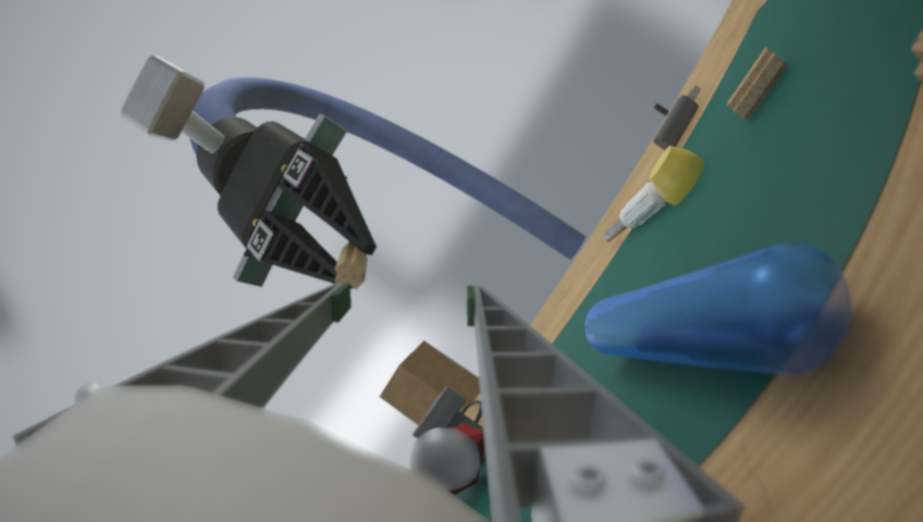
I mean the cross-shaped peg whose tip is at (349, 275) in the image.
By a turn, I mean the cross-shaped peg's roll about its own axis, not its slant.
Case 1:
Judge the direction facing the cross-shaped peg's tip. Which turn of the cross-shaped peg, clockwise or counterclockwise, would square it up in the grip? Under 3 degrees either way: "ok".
Counterclockwise
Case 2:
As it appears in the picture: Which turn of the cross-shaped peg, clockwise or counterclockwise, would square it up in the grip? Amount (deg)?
Counterclockwise, 15.3 degrees
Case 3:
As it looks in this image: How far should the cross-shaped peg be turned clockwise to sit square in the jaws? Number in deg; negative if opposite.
-15.3
